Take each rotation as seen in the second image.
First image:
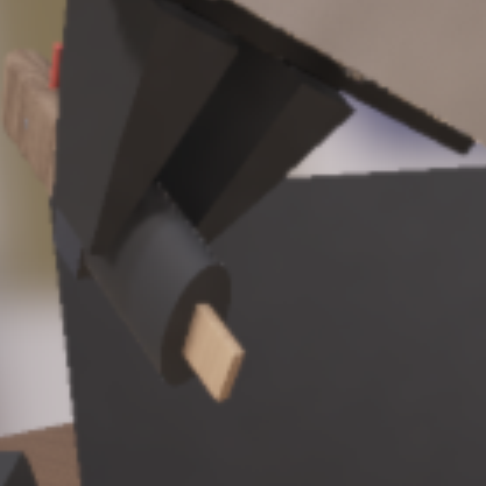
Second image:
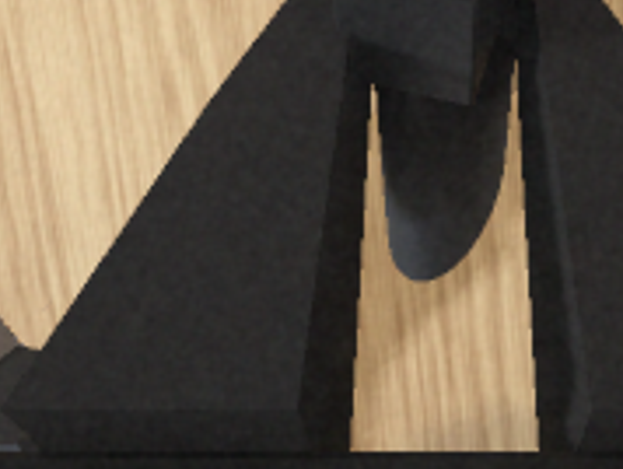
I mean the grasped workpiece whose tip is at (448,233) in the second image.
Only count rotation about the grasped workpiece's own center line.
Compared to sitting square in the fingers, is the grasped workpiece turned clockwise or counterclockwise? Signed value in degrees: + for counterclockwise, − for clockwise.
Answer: -16
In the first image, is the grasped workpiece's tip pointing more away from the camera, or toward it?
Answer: Toward
